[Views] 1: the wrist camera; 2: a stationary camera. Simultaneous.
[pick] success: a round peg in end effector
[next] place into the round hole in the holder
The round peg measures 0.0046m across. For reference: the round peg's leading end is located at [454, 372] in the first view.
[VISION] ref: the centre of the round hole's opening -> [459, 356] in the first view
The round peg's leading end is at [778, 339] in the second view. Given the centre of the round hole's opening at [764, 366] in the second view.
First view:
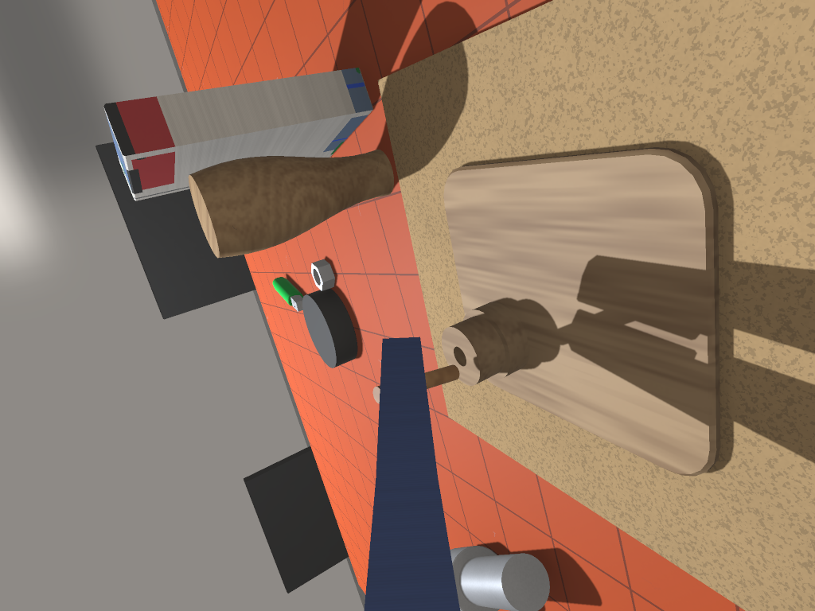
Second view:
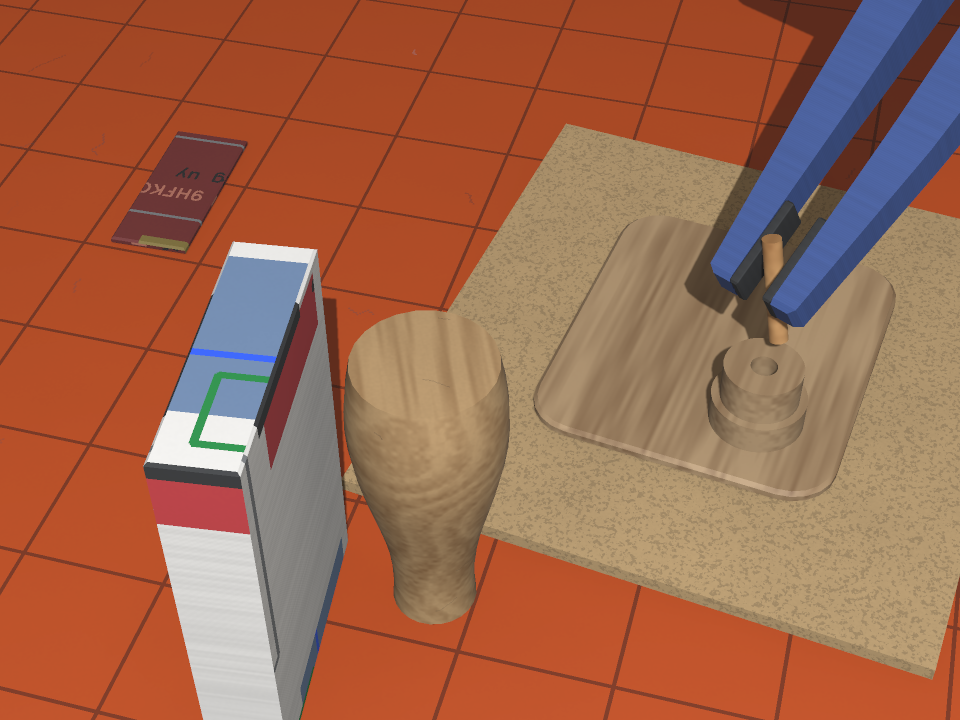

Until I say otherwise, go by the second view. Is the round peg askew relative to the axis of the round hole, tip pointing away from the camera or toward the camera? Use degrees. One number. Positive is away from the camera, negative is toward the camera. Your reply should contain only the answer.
-10

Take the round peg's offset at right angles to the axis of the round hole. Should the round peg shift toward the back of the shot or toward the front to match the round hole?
Toward the front

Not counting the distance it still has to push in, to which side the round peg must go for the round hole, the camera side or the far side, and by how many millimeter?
To the camera side, 4 mm.

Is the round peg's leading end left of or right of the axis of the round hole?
Right

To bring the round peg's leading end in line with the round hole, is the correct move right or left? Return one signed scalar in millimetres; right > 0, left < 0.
-2
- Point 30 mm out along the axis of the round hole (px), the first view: [374, 396]
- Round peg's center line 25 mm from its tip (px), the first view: [384, 393]
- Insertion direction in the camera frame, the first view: [0.84, -0.33, 0.43]
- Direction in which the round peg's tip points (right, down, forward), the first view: [0.79, -0.14, 0.60]
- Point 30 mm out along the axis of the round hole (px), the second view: [780, 271]
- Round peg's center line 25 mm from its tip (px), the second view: [772, 246]
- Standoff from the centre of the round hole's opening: 6 mm
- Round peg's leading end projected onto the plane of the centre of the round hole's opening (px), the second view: [775, 356]
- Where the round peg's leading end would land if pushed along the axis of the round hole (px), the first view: [469, 365]

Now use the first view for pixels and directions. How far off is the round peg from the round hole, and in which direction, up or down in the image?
4 mm down

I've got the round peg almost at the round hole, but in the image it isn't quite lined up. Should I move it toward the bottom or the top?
top
